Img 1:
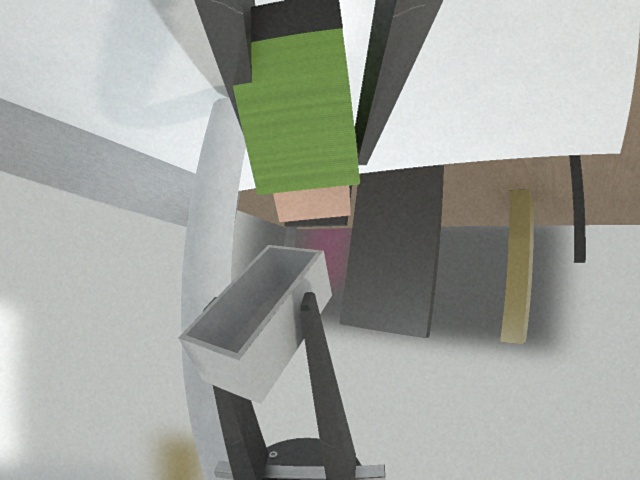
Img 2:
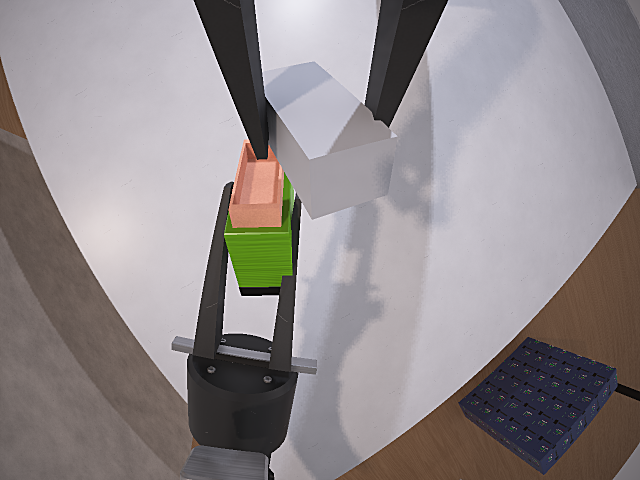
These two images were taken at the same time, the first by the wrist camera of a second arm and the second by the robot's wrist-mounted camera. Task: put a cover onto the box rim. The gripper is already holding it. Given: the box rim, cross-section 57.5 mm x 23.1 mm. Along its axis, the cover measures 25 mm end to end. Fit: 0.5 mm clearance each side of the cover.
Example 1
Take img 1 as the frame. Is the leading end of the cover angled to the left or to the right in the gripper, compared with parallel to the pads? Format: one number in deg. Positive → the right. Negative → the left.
-2
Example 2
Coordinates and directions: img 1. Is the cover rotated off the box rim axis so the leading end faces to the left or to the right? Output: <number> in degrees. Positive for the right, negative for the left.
-1
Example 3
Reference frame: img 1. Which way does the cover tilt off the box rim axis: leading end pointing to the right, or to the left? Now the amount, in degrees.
left, 1°
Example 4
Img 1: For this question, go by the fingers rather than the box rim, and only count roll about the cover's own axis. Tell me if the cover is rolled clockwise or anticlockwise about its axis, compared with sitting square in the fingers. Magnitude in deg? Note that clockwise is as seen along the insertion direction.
anticlockwise, 22°
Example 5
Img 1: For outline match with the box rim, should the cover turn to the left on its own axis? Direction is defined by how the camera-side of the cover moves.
no
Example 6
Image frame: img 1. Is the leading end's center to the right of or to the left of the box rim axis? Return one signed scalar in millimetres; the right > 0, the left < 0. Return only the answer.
-33
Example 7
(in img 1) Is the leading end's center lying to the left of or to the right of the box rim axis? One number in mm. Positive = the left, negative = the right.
33
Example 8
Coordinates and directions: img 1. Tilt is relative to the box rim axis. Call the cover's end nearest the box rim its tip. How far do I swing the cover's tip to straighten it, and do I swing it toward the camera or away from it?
3°, toward the camera
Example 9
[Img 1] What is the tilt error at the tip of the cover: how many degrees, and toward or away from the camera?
3° away from the camera
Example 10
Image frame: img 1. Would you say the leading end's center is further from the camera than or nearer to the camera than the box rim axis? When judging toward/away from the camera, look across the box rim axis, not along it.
nearer
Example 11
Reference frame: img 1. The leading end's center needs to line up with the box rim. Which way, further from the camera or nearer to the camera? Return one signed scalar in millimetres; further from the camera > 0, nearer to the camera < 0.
21
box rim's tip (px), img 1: (319, 182)
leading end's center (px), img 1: (256, 290)
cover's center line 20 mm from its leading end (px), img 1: (269, 328)
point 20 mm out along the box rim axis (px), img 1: (326, 226)
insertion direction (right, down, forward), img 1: [-0.14, -0.84, -0.53]
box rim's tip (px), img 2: (259, 169)
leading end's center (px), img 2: (314, 154)
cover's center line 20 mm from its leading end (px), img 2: (312, 110)
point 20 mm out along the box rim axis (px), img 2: (255, 136)
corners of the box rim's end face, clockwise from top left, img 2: (243, 139), (284, 138), (279, 208), (228, 209)
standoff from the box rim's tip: 29 mm
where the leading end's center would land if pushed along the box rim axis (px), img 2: (313, 207)
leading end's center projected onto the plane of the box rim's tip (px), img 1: (236, 226)
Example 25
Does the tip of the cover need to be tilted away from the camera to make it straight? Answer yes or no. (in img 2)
no
